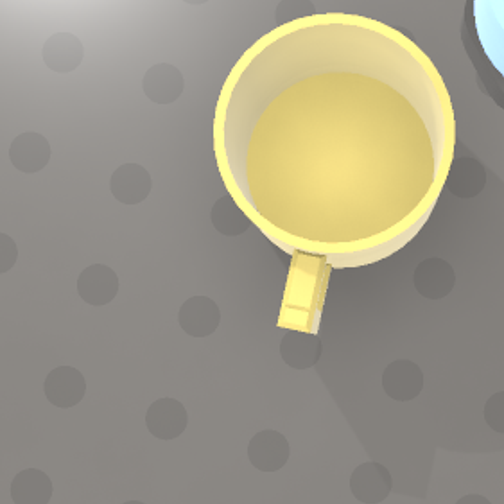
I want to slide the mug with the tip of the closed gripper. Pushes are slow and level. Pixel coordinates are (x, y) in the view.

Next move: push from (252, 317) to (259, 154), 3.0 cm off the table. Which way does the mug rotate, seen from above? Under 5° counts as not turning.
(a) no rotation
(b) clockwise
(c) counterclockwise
b
